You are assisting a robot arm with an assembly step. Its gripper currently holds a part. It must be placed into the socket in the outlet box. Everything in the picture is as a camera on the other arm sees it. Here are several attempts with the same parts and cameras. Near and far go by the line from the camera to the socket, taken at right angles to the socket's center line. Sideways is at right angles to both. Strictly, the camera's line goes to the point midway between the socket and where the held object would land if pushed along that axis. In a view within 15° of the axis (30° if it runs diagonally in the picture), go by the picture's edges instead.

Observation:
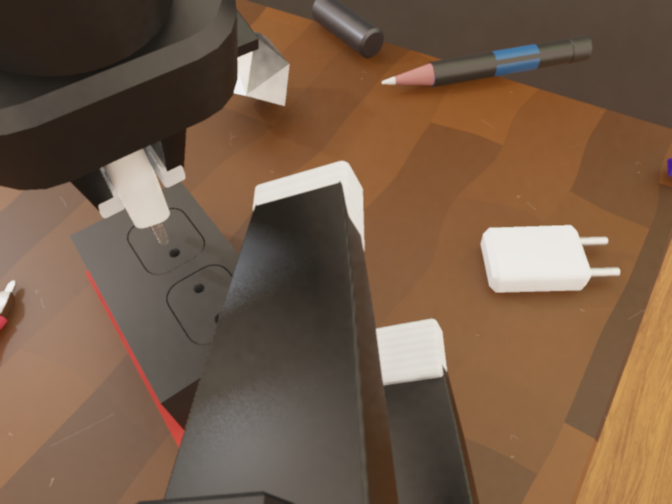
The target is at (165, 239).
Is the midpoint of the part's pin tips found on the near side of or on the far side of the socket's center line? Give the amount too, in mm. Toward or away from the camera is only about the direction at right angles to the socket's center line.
2 mm to the near side
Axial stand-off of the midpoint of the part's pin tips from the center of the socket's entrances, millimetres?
11 mm

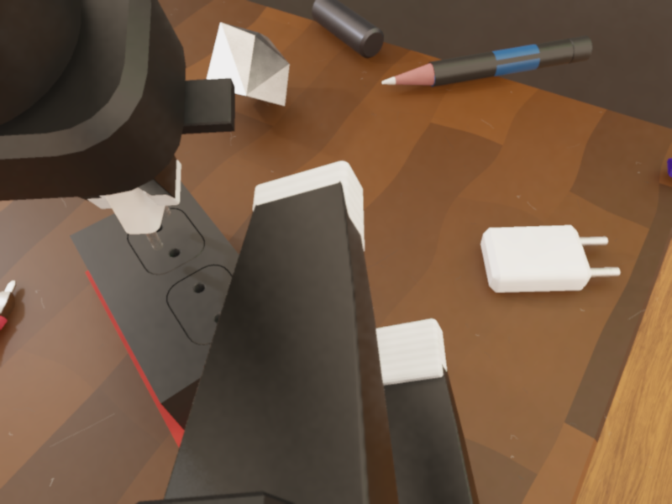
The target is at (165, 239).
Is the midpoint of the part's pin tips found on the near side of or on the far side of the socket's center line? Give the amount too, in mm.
2 mm to the near side
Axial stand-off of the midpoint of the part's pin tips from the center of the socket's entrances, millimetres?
8 mm

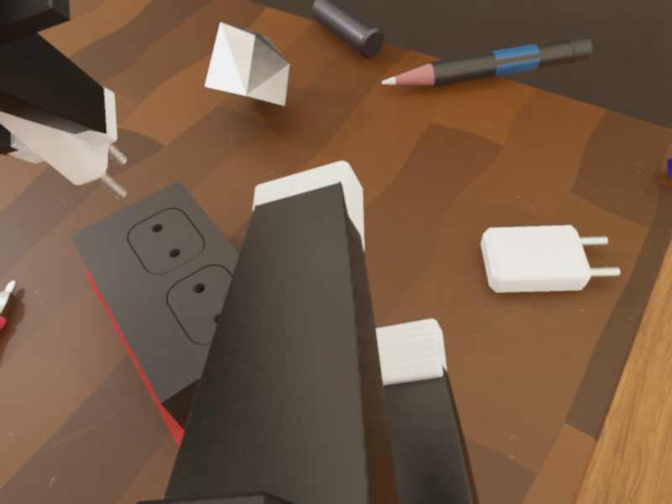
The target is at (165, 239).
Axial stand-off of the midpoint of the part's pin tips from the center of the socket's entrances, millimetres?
42 mm

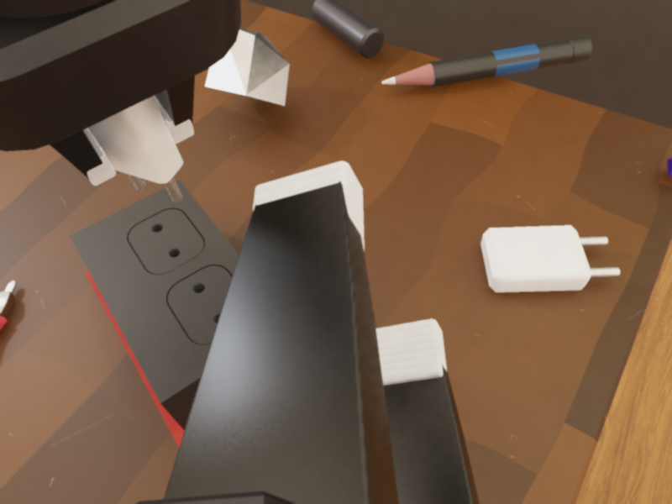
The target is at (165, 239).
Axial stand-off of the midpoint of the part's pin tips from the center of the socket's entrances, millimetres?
29 mm

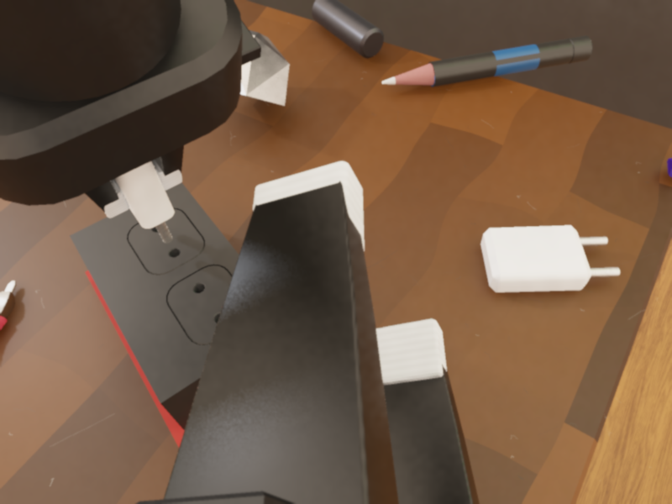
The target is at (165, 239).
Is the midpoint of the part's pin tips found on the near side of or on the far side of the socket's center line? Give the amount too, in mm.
0 mm
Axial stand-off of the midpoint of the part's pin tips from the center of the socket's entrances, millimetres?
9 mm

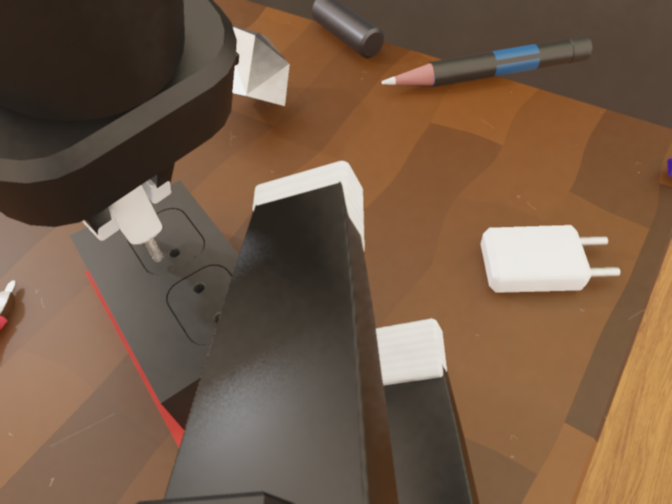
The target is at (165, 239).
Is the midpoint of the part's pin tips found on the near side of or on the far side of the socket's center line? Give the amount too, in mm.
3 mm to the near side
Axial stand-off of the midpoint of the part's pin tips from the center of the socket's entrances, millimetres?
2 mm

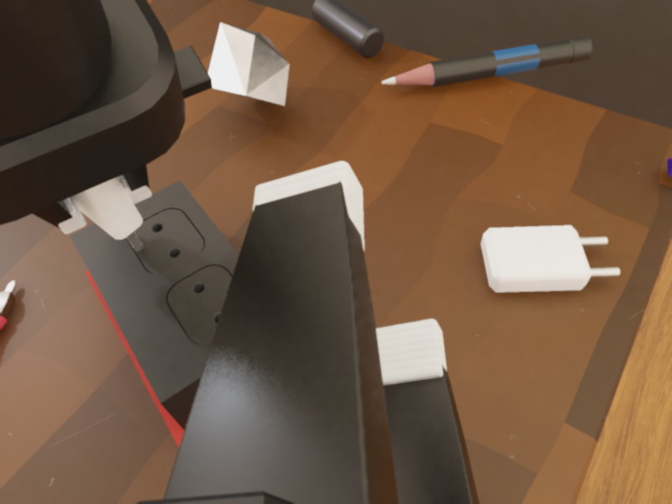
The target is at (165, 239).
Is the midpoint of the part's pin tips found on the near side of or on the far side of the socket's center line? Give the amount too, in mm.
12 mm to the far side
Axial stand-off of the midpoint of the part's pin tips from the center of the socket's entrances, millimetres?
0 mm

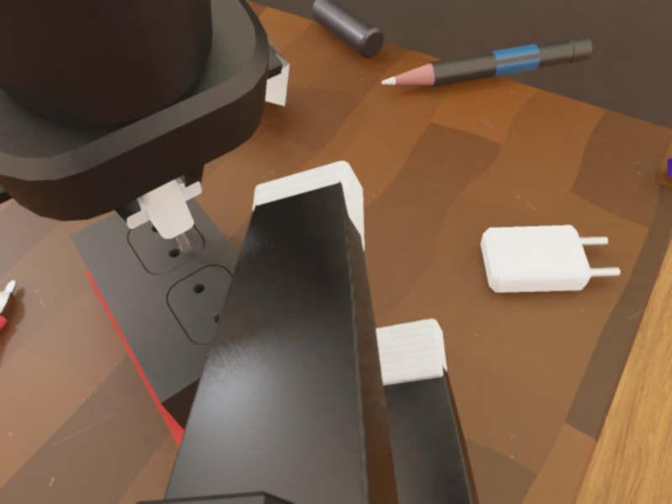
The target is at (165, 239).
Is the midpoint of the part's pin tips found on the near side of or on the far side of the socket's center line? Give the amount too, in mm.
3 mm to the near side
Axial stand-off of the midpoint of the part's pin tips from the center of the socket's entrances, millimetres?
2 mm
